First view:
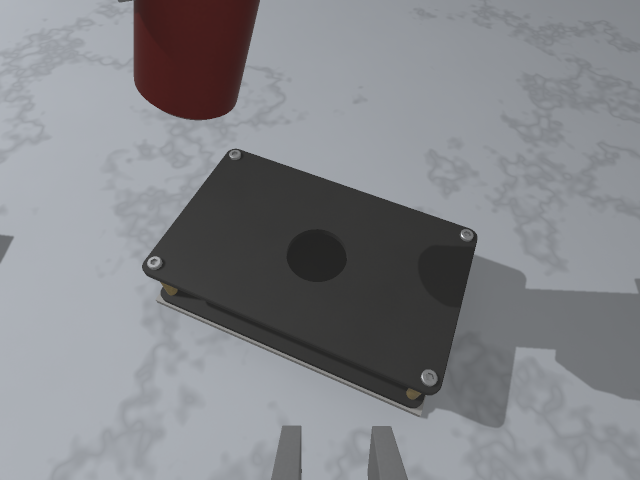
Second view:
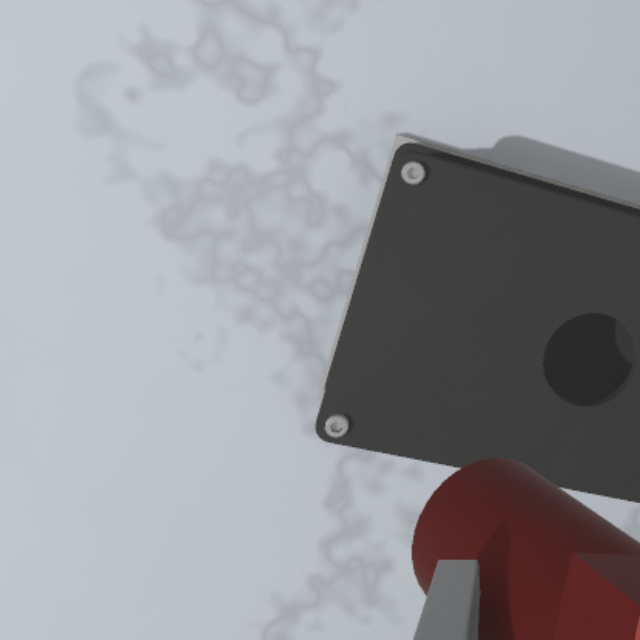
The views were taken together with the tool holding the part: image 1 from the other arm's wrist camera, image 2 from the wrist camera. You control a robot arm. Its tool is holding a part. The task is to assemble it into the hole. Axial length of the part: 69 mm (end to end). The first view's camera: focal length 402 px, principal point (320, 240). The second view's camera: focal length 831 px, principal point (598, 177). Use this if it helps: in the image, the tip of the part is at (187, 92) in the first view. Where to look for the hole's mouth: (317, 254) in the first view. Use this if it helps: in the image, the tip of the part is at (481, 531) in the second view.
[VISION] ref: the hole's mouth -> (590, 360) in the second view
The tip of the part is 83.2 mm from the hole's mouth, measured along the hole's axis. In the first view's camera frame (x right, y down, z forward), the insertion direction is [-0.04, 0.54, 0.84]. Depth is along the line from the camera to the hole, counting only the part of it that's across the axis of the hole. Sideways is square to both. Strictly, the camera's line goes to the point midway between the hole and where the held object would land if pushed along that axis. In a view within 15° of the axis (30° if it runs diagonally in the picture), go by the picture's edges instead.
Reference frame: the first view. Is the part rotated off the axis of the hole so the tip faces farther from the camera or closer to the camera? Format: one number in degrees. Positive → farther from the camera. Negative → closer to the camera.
-2

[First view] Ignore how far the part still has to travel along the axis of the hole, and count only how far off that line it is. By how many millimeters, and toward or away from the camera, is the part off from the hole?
9.0 mm away from the camera.

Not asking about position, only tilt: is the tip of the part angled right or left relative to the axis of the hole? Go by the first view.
left

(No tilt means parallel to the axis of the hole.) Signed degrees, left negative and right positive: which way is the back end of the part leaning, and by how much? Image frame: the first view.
+18°

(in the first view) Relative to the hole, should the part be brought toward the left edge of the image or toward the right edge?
It should be brought toward the right edge.

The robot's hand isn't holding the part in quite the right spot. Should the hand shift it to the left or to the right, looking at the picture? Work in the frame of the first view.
It should shift it to the right.
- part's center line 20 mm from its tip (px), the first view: (195, 22)
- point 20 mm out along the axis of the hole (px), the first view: (318, 229)
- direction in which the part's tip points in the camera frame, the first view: [-0.34, 0.57, 0.75]
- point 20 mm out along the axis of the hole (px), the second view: (607, 385)
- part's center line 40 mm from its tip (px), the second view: (594, 637)
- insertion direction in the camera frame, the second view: [-0.23, -0.12, 0.97]
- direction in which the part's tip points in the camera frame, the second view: [-0.51, 0.00, 0.86]
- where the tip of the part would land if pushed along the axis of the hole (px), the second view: (453, 372)
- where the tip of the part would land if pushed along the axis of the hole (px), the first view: (231, 247)
